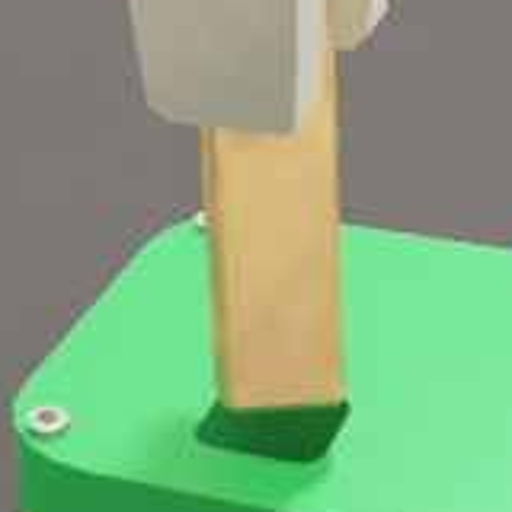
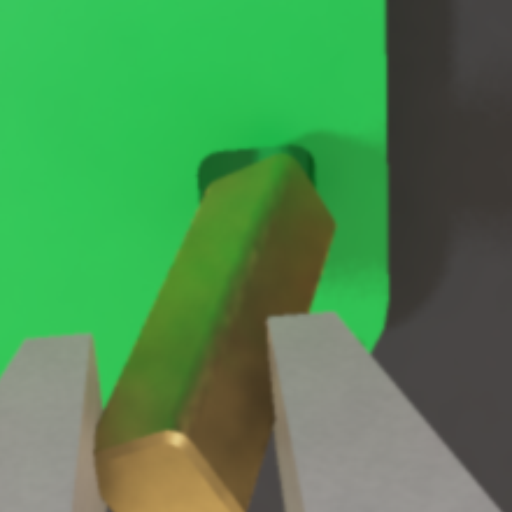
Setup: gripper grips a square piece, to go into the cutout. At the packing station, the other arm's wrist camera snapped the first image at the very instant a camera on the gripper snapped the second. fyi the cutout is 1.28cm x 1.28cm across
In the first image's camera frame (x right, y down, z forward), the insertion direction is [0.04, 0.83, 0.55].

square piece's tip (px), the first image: [278, 398]
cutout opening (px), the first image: [273, 420]
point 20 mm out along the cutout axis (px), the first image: [277, 231]
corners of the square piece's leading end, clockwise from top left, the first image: [219, 390], [322, 382], [340, 406], [232, 414]
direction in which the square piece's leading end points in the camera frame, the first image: [0.07, 0.96, 0.26]
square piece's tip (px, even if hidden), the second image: [272, 206]
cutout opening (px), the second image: [258, 203]
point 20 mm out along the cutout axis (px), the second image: [269, 283]
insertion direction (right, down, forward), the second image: [0.02, -0.49, 0.87]
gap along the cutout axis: 3.5 mm
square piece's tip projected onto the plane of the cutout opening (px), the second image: [270, 194]
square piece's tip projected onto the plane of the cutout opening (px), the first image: [278, 429]
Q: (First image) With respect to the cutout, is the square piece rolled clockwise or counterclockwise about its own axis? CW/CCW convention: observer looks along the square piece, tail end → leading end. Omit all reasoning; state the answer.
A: counterclockwise
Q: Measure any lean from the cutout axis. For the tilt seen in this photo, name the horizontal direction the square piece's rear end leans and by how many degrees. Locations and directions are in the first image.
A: Left, 4°
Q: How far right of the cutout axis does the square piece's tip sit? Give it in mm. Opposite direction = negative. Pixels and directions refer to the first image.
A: +0.5
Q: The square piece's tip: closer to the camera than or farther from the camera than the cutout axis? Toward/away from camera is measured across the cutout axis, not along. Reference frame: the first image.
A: closer
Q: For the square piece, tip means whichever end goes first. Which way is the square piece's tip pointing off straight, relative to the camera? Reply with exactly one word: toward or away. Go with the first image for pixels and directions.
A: toward
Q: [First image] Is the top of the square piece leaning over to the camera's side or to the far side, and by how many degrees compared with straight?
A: To the far side, 18 degrees.
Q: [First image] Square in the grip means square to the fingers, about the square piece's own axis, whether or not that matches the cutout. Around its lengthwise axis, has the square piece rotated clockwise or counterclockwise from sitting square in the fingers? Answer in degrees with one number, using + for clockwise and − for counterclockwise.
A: -29
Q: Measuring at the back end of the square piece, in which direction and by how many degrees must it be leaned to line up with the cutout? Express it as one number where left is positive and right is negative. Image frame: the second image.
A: -17°
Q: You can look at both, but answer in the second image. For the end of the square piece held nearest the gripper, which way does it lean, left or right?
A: left
